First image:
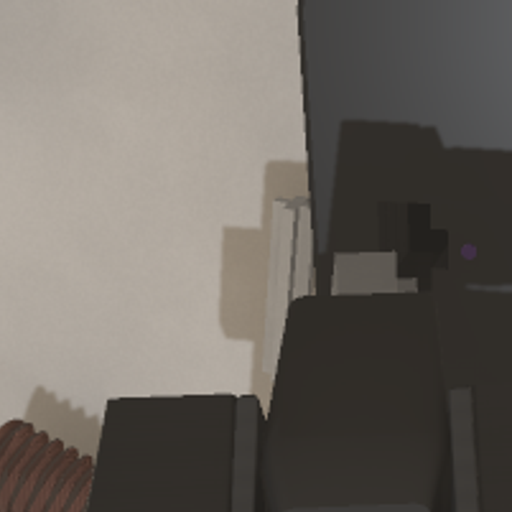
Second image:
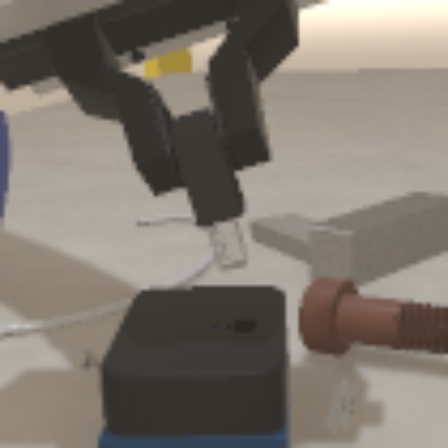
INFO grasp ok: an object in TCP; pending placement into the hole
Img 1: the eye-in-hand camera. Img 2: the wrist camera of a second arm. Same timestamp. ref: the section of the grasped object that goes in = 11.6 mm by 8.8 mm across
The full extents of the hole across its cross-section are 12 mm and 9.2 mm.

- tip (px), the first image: [368, 299]
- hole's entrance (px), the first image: [404, 247]
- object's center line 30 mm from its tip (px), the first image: [363, 443]
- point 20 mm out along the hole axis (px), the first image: [359, 304]
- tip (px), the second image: [238, 264]
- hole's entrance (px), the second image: [244, 326]
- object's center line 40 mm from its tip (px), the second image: [197, 138]
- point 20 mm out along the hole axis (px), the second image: [241, 264]
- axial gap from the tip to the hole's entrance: 20.4 mm
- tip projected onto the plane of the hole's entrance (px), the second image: [240, 327]
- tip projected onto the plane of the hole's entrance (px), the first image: [413, 241]
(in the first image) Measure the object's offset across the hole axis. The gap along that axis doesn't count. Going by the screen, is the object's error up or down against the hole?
The error is up on the screen.
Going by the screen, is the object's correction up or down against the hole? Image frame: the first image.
The correction is down on the screen.
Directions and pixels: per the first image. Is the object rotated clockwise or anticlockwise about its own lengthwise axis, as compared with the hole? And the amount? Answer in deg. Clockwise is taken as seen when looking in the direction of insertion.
0°
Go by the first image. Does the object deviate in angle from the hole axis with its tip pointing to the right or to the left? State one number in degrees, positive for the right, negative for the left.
-16
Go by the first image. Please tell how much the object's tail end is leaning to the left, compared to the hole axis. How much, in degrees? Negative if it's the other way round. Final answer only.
-16
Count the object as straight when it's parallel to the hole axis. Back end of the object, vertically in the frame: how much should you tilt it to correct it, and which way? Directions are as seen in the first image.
3°, up
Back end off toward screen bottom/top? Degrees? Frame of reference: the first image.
Toward screen bottom, 3°
